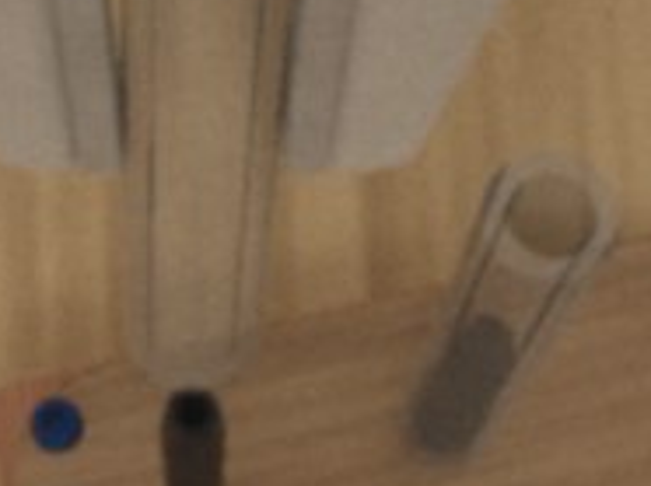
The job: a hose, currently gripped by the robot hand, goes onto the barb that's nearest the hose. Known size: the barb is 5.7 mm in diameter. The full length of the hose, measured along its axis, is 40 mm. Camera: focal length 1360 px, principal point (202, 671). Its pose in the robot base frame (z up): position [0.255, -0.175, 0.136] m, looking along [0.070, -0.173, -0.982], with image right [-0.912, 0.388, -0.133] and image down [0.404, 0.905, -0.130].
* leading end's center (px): (191, 341)
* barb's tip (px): (192, 411)
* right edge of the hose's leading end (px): (257, 342)
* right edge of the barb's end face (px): (220, 410)
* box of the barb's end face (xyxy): [165, 385, 219, 437]
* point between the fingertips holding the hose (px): (203, 141)
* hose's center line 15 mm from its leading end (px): (199, 170)
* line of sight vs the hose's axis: 43 deg
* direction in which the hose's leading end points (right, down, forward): [-0.04, 0.48, 0.88]
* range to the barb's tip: 11.2 cm
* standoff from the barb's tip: 14.0 mm
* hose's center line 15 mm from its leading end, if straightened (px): (188, 239)
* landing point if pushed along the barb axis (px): (192, 411)
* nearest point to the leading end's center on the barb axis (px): (191, 341)
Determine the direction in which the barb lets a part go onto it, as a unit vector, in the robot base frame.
[0.14, -0.02, -0.99]
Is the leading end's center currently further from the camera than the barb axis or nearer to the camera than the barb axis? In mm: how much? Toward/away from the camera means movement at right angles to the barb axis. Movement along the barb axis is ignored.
0.0 mm
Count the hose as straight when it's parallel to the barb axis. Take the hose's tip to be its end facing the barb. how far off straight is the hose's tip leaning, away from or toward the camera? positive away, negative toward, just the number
-19°
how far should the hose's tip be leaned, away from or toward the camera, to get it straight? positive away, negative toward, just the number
+19°
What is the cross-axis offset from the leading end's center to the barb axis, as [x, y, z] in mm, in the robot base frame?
[0.0, 0.0, 0.0]
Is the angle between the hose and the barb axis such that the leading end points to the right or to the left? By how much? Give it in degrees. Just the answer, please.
3 deg left
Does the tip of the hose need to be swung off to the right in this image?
Yes.
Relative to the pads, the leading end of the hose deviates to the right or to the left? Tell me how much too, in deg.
2 deg left
